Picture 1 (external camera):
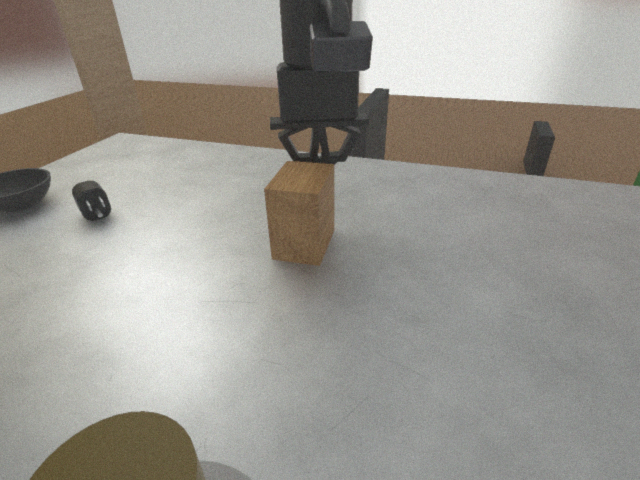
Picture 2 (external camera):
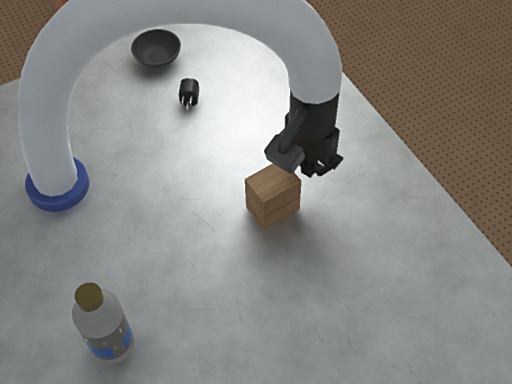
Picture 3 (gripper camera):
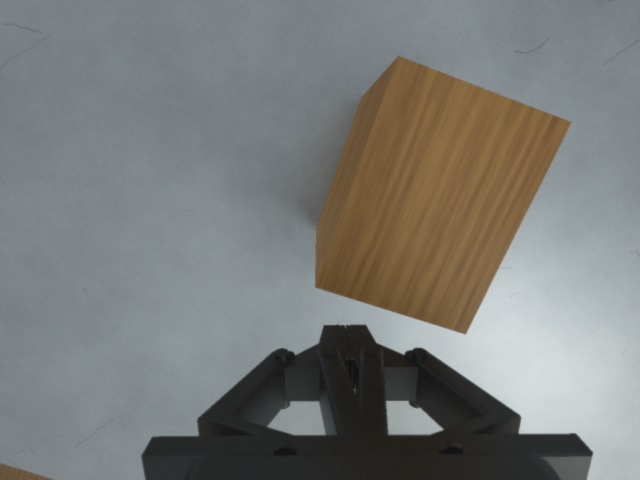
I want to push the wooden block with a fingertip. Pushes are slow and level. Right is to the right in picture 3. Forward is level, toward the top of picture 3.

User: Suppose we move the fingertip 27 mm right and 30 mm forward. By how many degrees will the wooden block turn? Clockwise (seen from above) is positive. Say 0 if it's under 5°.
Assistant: -19
